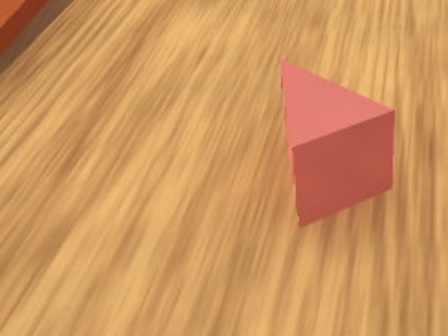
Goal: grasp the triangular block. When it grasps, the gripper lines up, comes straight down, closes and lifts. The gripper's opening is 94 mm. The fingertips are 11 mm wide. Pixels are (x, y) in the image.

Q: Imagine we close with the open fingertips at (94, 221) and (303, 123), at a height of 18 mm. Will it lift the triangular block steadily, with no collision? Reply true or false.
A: false
